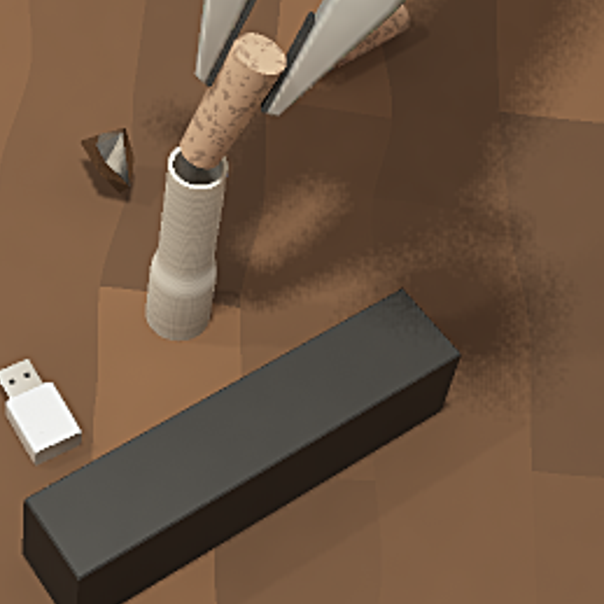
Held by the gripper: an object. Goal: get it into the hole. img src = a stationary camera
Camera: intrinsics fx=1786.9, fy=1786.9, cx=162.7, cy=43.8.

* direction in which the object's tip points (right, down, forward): [-0.38, 0.69, 0.62]
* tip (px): [200, 151]
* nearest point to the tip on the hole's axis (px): [200, 147]
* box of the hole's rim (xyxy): [172, 145, 223, 185]
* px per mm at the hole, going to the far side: 2.6
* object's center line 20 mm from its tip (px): [227, 107]
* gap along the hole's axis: 8.5 mm
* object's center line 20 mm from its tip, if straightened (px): [206, 108]
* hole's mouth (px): [198, 165]
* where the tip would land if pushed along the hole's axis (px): [197, 169]
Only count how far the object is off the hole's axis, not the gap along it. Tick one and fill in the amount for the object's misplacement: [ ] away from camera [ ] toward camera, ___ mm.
Toward camera, 1.7 mm
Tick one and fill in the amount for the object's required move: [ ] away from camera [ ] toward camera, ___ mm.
Away from camera, 1.7 mm
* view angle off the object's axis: 49°
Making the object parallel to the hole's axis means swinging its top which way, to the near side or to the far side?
near side
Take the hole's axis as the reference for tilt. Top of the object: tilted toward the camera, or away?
Away
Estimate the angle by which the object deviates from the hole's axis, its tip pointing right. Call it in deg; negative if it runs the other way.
-18
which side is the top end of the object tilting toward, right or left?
right
